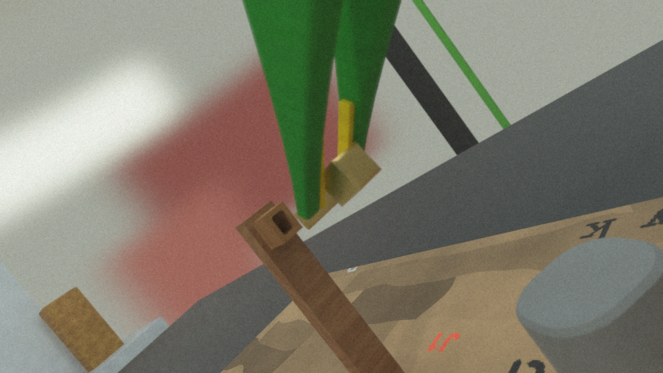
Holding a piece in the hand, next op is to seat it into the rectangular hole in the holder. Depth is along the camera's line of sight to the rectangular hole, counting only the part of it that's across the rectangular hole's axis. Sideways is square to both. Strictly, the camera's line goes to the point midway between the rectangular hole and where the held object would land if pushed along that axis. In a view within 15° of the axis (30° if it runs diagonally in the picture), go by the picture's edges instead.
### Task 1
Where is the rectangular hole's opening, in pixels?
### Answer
(283, 222)
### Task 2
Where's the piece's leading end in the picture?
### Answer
(305, 218)
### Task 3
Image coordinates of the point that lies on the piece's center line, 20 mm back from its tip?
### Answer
(326, 197)
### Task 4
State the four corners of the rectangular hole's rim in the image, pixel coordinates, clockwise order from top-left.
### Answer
(270, 218), (282, 208), (295, 226), (284, 235)
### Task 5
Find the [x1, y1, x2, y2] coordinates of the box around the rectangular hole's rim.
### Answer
[270, 208, 295, 235]
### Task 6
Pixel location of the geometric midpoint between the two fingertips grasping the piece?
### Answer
(331, 193)
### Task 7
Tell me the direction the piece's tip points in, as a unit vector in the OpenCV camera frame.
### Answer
[-0.39, 0.41, 0.83]
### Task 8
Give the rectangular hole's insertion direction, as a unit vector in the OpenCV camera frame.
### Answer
[-0.48, 0.28, 0.83]
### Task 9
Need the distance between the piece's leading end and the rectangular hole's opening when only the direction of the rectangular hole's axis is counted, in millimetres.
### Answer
12 mm
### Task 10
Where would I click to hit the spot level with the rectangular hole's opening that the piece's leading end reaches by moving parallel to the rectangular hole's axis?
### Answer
(292, 225)
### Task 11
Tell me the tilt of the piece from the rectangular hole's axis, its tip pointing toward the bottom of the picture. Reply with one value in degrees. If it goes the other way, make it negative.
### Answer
8.8
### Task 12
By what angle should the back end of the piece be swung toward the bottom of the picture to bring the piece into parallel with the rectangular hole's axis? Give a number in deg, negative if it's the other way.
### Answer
8.8
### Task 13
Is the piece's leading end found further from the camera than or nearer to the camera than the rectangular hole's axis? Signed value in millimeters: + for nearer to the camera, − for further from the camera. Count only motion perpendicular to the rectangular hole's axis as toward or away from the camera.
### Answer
-3
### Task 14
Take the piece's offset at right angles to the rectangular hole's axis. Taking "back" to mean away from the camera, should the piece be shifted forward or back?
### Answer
forward
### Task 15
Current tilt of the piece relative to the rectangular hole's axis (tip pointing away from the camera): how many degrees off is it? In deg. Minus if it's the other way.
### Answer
1.1
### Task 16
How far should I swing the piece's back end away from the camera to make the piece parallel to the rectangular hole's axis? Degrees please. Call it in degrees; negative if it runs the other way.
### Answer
1.1
